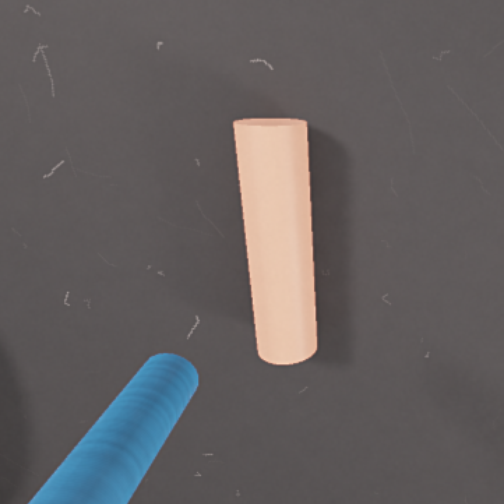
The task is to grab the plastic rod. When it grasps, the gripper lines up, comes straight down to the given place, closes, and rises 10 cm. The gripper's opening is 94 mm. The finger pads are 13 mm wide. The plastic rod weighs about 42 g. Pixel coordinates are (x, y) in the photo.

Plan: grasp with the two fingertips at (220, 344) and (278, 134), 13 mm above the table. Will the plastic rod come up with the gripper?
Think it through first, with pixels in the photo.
Way in: a finger hits the plastic rod at (262, 125).
Answer: No.
